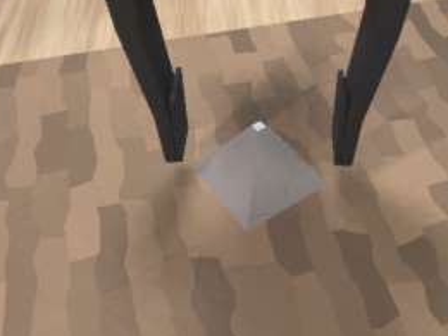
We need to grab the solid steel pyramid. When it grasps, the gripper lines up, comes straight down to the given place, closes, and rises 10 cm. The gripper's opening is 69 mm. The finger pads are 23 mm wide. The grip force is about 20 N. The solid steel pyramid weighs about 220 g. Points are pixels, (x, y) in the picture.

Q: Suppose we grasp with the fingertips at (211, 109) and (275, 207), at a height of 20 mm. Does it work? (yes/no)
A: no
